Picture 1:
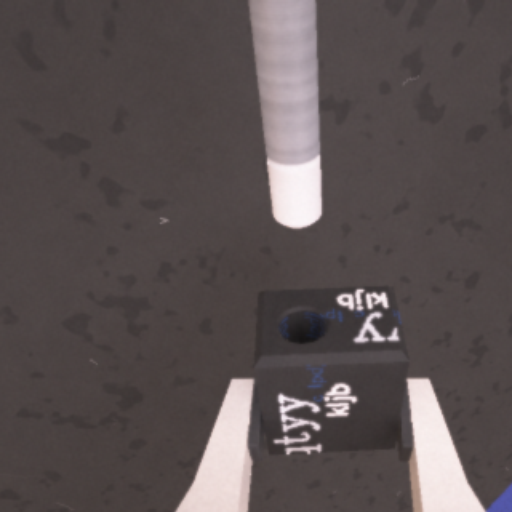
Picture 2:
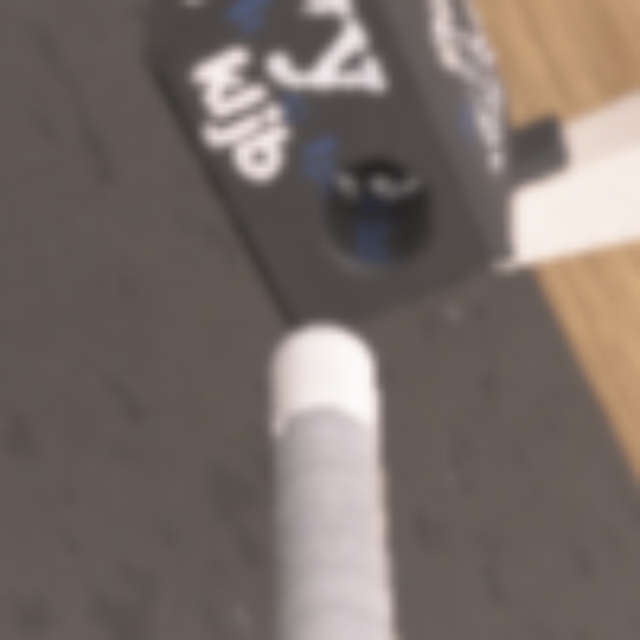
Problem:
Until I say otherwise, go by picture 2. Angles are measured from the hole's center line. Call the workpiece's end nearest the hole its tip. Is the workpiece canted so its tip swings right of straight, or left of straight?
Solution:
Left

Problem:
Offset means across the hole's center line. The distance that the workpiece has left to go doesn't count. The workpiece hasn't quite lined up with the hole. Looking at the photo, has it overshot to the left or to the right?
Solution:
It has overshot to the left.

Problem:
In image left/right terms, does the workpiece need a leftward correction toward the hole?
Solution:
No

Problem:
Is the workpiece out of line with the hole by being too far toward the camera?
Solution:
No

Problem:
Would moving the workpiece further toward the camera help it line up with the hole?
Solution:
Yes
